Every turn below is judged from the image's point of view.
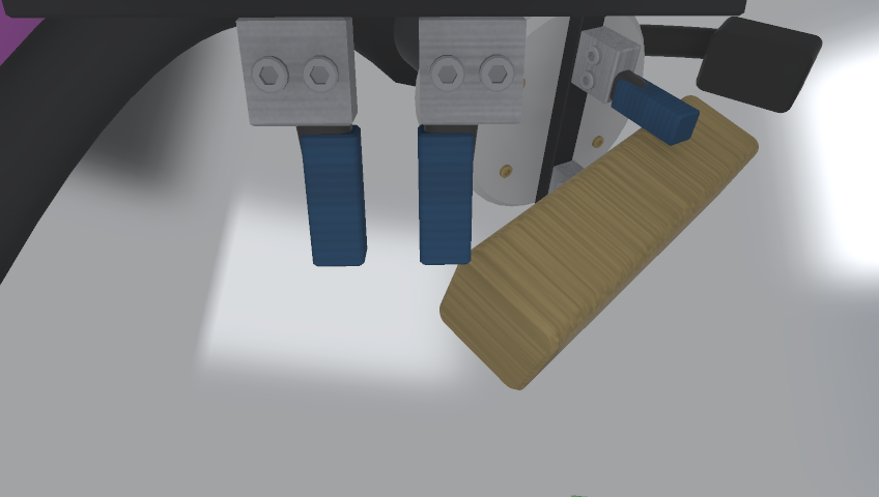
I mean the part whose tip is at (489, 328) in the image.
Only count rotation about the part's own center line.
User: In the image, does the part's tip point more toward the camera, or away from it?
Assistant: Toward
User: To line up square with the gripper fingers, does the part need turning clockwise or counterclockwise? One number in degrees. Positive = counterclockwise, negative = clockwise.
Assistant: 15
